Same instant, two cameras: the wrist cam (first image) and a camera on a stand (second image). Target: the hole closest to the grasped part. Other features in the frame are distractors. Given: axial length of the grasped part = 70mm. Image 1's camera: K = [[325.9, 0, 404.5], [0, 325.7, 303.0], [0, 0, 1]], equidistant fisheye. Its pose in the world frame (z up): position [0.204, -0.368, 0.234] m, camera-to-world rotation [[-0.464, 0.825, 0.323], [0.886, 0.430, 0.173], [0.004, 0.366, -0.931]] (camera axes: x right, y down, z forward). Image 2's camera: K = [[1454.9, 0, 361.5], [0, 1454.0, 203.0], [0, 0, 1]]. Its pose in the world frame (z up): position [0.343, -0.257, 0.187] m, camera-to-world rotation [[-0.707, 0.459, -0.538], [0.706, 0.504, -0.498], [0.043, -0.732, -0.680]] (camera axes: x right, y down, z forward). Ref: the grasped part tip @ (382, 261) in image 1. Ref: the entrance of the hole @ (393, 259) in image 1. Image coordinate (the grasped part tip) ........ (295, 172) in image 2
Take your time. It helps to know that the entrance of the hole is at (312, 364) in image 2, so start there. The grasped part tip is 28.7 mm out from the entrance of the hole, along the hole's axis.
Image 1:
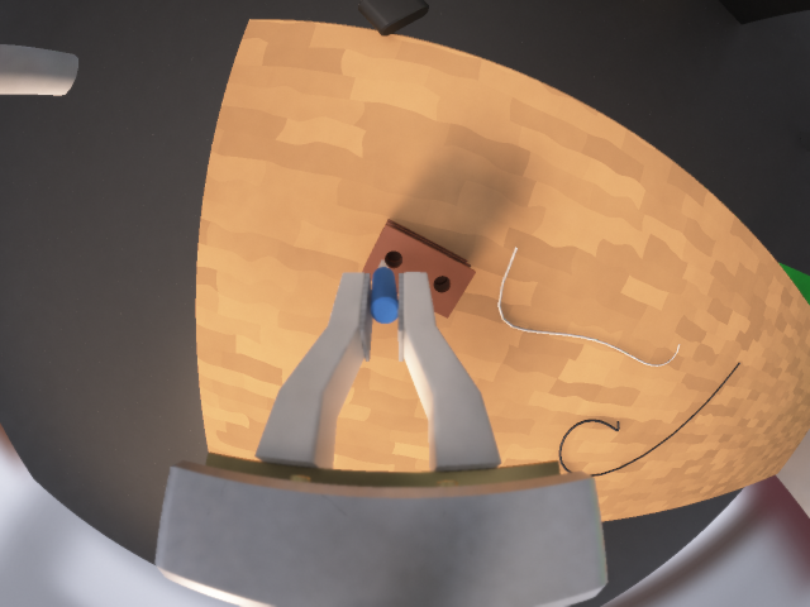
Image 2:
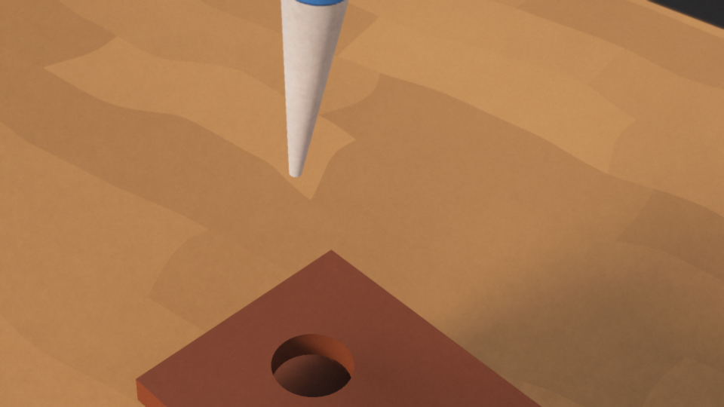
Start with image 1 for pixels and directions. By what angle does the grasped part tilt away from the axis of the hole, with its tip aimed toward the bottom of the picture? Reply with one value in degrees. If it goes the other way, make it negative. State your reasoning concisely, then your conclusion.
Tip at (382, 261)
50 mm back along its center line: (384, 291)
If it were straight, that would be at (375, 291)
The difference has a component of 0.3 px toward the bottom of the picture
At about 2.37 px/mm, that's 0.3 / 2.37 = 0.1 mm
Its rear end leans asin(0.1 / 50) = 0° that way
Answer: 0

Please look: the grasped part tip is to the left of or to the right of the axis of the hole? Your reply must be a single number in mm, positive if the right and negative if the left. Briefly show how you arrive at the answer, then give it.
Tip at (382, 261), hole at (393, 259)
Gap along the axis ≈ 28.7 mm
Pushed straight in, it lands at (385, 250)
Its miss has a component of 8.0 px to the left
Scale that way ≈ 1.59 px/mm
Offset = 8.0 / 1.59 = 5.0 mm
Answer: -5.0

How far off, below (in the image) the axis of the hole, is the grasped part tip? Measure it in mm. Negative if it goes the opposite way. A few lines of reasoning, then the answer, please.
Tip at (382, 261), hole at (393, 259)
Gap along the axis ≈ 28.7 mm
Pushed straight in, it lands at (385, 250)
Its miss has a component of 9.7 px toward the top of the picture
Scale that way ≈ 1.54 px/mm
Offset = 9.7 / 1.54 = 6.3 mm
Answer: -6.3

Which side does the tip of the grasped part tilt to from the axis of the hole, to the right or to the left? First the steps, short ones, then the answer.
Tip at (382, 261)
50 mm back along its center line: (384, 291)
If it were straight, that would be at (375, 291)
The difference has a component of 9.1 px to the right
At about 2.51 px/mm, that's 9.1 / 2.51 = 3.6 mm
Its rear end leans asin(3.6 / 50) = 4° that way, so its tip points to the left
Answer: Left

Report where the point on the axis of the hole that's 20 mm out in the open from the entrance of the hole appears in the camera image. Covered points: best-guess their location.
(392, 268)

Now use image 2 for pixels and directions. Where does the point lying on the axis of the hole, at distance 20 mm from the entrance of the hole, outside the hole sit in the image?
(315, 262)

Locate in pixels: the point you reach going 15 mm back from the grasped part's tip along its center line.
(305, 82)

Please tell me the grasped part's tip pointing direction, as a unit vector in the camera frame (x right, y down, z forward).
[-0.11, 0.71, 0.69]

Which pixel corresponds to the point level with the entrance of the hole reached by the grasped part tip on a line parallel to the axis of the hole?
(293, 324)

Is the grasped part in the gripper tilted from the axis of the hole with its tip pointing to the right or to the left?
Left

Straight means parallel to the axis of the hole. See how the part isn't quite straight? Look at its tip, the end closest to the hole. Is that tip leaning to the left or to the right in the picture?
Left
